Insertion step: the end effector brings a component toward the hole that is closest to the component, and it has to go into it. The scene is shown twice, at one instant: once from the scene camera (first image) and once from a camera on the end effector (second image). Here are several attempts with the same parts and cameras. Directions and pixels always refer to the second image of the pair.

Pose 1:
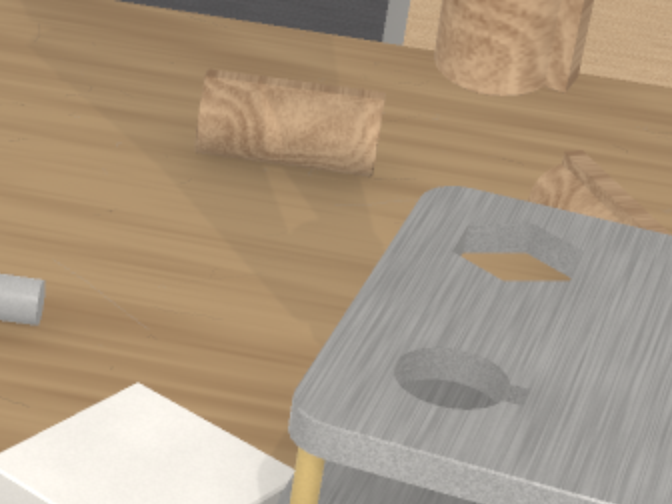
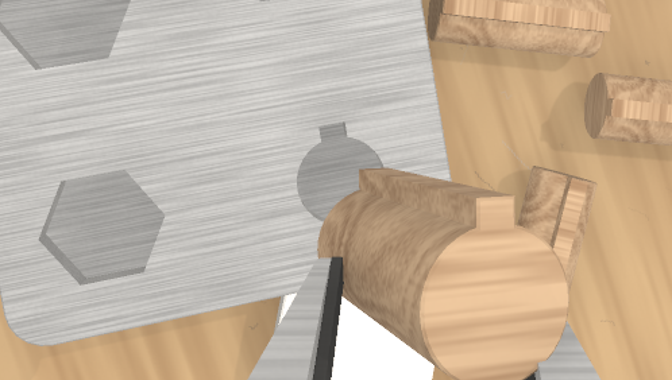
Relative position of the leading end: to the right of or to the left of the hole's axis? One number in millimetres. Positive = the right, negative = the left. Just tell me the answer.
0.4

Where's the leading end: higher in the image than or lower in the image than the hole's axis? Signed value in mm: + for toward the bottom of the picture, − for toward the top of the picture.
3.4

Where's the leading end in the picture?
[373, 245]

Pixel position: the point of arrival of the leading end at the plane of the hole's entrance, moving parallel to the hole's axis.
[343, 195]

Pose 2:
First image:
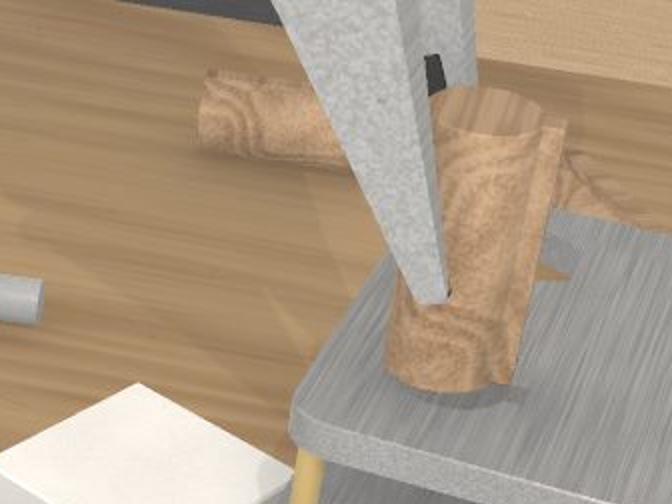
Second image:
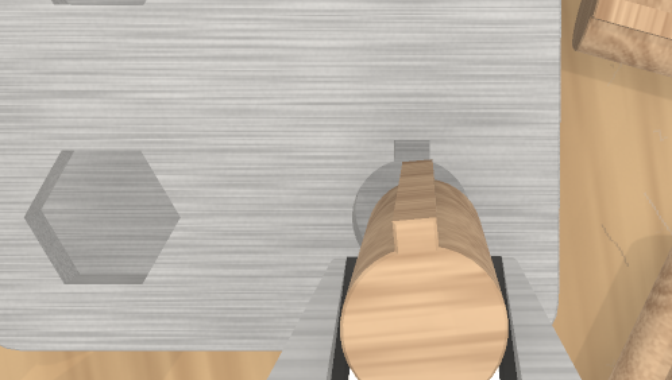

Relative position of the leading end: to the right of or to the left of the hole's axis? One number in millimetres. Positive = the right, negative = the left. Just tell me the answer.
2.3

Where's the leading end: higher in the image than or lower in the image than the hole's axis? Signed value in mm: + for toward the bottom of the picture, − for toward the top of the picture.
2.5

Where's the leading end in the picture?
[424, 235]

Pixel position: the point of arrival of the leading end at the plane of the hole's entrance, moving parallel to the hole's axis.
[424, 231]

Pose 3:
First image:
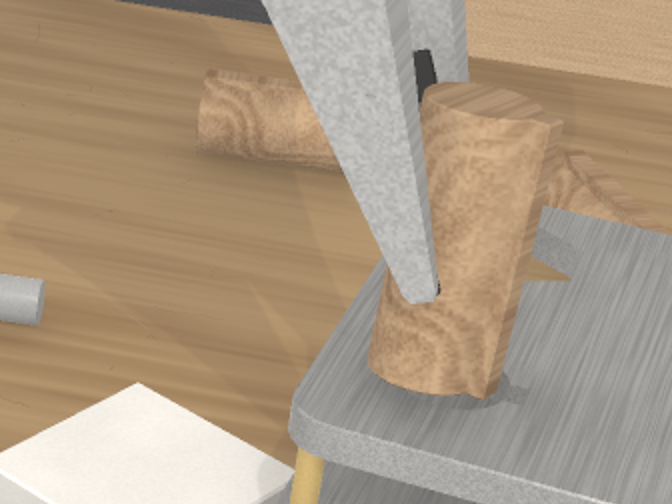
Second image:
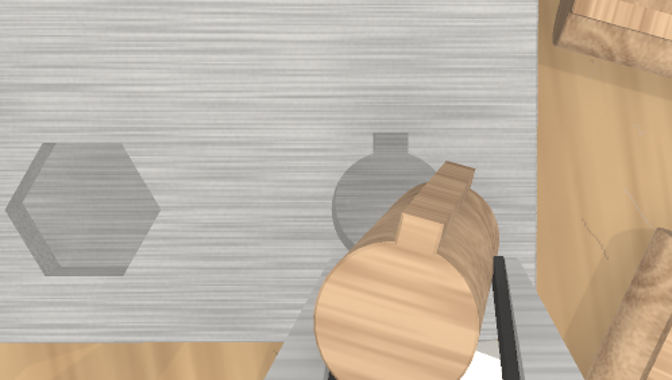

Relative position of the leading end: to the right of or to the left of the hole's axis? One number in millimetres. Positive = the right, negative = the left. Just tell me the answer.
9.0

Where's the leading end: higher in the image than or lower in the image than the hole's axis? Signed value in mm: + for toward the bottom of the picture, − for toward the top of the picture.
3.9

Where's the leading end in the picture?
[441, 237]

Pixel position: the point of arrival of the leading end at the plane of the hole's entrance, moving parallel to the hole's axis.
[441, 231]

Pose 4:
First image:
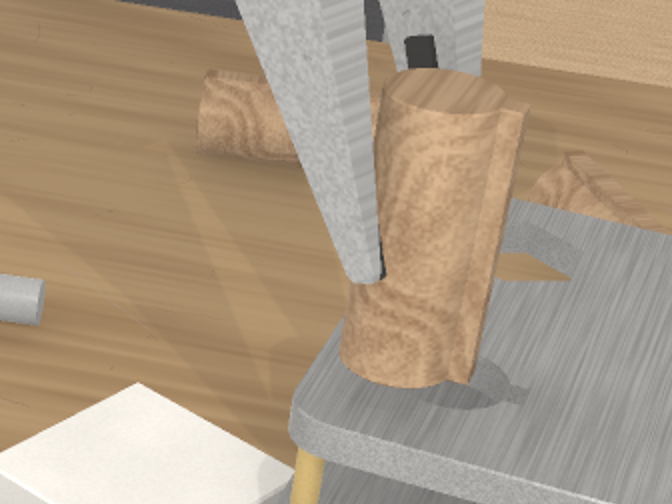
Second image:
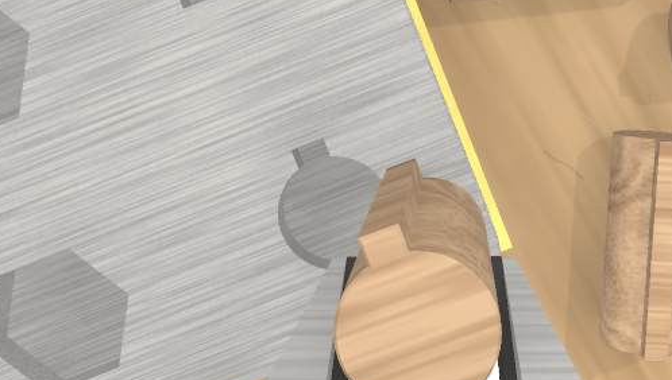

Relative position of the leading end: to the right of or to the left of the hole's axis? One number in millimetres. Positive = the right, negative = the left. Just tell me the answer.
16.9

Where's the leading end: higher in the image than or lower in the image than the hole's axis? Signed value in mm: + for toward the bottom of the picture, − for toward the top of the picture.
1.6

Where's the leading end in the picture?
[428, 233]

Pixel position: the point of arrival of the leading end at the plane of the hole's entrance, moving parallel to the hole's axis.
[427, 221]

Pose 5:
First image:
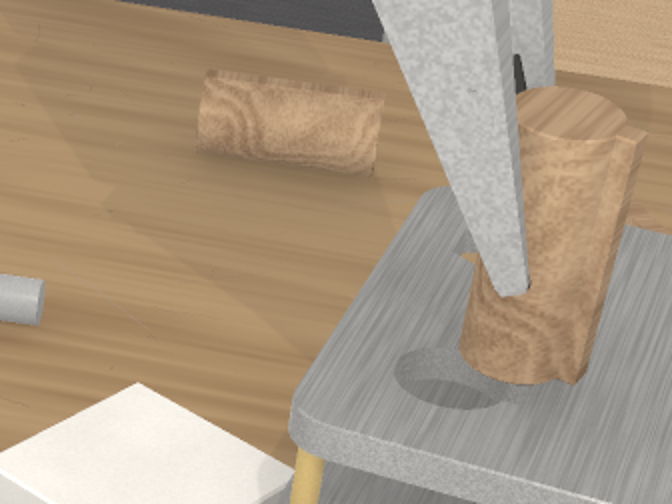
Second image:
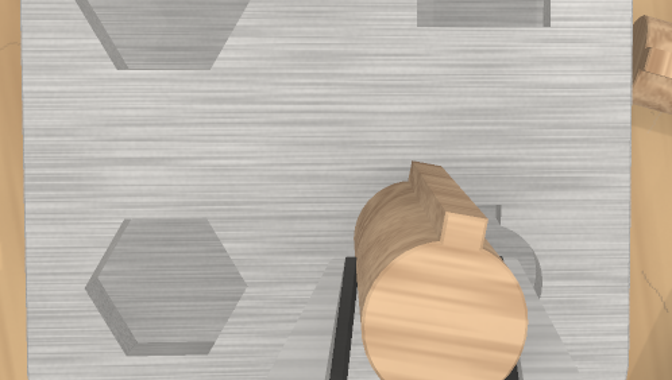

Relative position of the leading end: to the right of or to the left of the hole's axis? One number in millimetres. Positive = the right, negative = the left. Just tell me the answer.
-12.4

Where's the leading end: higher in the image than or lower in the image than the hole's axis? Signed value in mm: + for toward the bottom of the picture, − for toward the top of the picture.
-8.3

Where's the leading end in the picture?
[411, 237]

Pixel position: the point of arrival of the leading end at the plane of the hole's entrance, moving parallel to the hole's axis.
[411, 236]

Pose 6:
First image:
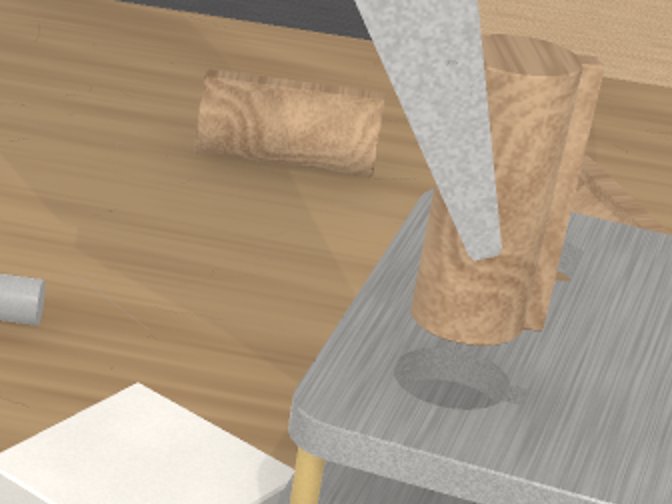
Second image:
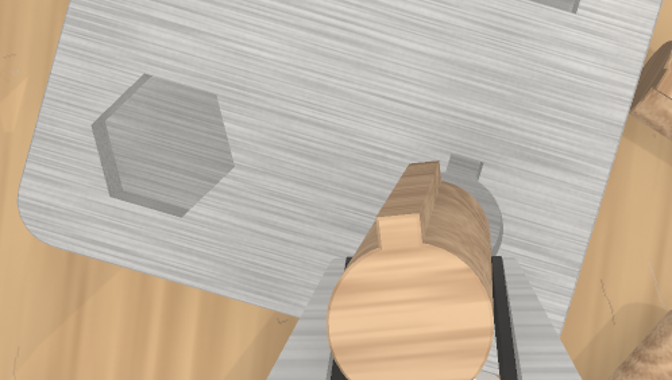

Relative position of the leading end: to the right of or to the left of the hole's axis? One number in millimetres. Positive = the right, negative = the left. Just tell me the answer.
-2.4

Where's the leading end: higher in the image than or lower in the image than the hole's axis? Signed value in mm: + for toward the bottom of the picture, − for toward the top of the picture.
-0.8

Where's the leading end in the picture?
[432, 237]

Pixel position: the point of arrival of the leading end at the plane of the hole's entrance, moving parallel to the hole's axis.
[433, 224]
